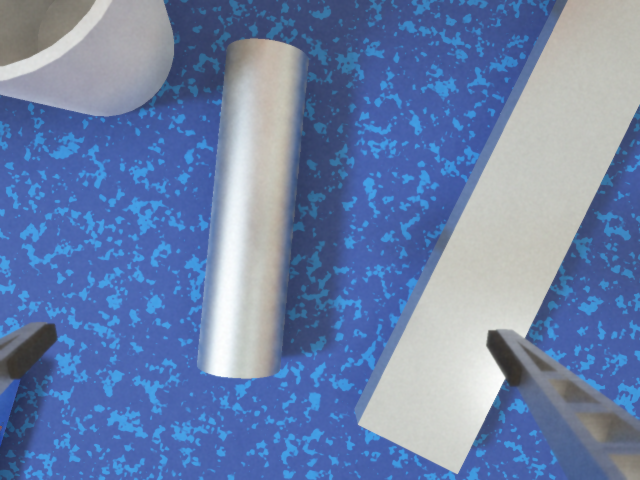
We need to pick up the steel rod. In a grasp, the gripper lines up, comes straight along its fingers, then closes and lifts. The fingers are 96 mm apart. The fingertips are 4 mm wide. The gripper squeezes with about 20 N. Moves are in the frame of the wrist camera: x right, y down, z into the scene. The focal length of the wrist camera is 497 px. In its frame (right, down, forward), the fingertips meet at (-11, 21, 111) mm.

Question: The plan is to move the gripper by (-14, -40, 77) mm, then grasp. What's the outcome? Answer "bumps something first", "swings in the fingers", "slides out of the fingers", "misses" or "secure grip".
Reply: secure grip

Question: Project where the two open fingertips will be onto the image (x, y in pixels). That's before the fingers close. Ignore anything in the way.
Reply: (127, 186) and (380, 190)

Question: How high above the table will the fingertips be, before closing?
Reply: 15 mm

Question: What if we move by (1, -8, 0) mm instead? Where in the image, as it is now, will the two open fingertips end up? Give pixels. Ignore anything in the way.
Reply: (60, 297) and (489, 303)

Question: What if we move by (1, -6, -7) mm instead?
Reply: (45, 309) and (502, 315)
